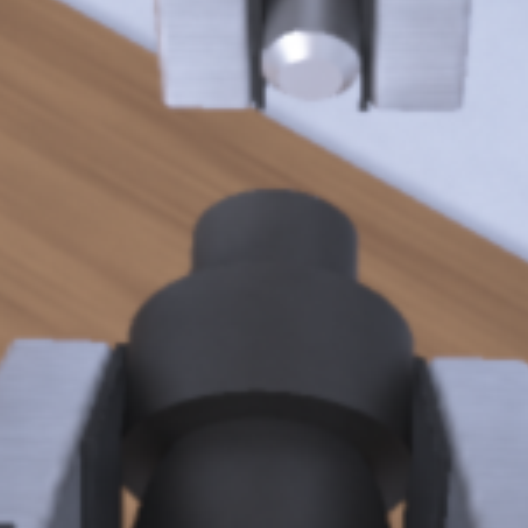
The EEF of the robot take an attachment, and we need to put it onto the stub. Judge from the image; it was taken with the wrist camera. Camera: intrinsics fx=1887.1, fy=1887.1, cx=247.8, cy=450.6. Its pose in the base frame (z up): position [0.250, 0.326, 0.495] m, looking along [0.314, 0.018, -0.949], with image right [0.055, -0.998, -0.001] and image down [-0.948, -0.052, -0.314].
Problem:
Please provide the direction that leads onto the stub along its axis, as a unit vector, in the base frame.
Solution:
[0.98, 0.00, -0.21]

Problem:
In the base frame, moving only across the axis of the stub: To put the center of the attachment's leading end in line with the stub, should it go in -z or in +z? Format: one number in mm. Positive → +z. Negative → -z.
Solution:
2.3
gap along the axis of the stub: 15.5 mm
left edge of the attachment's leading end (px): (192, 235)
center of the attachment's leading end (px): (275, 239)
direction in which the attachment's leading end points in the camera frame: [0.04, -0.85, 0.52]

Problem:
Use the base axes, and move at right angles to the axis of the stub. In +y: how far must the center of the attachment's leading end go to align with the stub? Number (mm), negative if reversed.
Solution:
-2.2

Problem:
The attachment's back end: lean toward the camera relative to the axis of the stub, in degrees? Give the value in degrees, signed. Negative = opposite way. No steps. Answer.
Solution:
1
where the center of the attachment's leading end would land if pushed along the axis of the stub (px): (283, 96)
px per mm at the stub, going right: 11.6

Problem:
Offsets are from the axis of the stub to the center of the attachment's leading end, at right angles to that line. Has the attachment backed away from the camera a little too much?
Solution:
Yes

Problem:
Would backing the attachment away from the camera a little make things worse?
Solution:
Yes
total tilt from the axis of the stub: 1°
